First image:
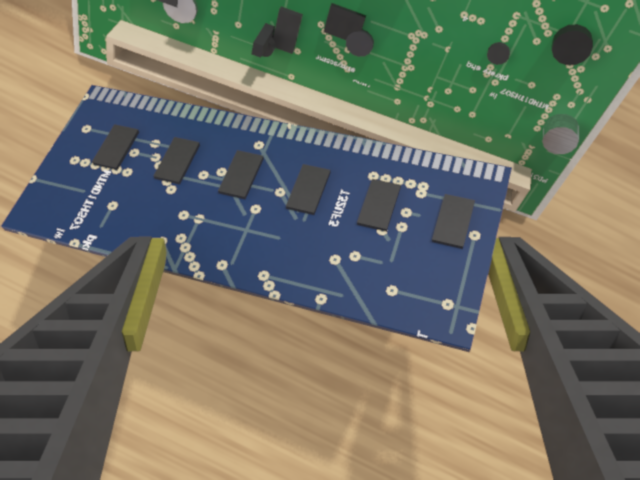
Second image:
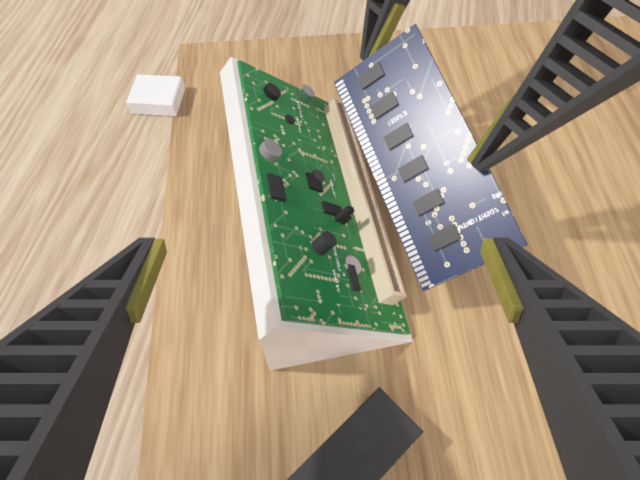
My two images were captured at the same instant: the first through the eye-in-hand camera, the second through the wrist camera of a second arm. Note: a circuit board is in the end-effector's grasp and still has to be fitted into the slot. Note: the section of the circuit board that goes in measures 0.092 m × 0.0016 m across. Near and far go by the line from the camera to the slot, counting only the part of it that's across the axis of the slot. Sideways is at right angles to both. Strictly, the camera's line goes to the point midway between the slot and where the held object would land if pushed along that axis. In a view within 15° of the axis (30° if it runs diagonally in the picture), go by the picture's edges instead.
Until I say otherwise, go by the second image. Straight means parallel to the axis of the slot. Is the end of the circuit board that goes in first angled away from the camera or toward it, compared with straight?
toward
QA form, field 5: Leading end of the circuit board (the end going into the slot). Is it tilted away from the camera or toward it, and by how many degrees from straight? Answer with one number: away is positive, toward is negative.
-10°
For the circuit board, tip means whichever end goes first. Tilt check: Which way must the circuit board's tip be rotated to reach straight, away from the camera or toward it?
The tip must be rotated 10° away from the camera.
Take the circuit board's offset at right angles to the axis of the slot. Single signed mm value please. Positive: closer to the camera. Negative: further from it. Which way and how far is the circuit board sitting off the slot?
7
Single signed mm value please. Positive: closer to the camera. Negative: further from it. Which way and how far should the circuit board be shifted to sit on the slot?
-7
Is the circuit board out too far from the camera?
No
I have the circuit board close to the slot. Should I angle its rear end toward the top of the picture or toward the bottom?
Top
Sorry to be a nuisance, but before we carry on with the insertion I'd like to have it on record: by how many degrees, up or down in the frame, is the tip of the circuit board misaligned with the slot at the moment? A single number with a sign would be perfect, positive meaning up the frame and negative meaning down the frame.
+9°
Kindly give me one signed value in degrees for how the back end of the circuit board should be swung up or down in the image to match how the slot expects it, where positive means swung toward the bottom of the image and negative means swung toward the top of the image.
-9°
